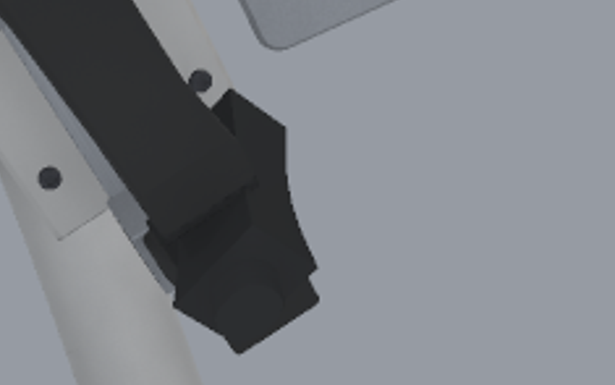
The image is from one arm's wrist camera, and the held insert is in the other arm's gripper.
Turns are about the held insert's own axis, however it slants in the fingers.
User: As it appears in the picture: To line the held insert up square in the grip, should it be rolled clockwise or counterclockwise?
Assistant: clockwise

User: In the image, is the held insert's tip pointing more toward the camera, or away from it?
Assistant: toward

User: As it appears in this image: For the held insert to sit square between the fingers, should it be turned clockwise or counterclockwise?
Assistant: clockwise
